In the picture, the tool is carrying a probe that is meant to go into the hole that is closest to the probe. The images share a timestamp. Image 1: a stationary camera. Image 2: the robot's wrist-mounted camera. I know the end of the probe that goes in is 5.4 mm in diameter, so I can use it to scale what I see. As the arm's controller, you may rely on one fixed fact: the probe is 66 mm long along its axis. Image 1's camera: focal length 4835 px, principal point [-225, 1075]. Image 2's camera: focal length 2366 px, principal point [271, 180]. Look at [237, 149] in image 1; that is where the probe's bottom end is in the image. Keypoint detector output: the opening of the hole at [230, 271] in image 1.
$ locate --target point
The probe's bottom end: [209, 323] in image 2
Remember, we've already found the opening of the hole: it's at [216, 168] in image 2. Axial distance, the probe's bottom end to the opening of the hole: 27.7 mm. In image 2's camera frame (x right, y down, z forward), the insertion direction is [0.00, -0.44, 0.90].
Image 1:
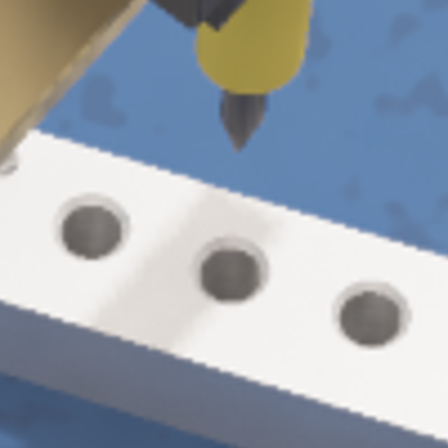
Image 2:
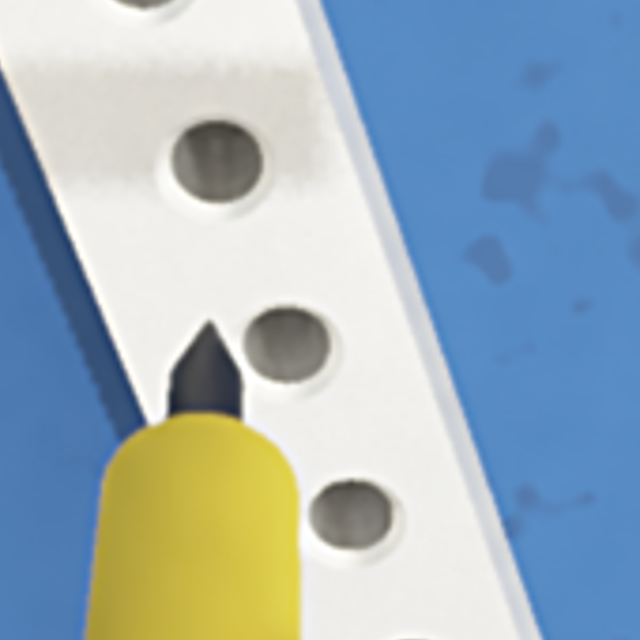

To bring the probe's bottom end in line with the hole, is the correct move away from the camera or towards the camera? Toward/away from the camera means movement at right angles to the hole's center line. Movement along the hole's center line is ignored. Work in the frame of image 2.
away

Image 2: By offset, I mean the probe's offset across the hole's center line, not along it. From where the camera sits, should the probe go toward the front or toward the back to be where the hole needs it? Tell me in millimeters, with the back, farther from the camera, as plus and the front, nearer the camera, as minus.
+1.1 mm
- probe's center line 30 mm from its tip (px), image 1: [254, 10]
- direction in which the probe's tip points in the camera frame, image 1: [0.03, 0.35, 0.94]
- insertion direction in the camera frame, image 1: [0.03, 0.35, 0.94]
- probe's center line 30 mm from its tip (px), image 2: [197, 570]
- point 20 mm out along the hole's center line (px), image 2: [211, 284]
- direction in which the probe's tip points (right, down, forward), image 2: [0.00, -0.44, 0.90]
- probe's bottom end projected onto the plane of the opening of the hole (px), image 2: [216, 157]
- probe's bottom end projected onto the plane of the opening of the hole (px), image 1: [224, 266]
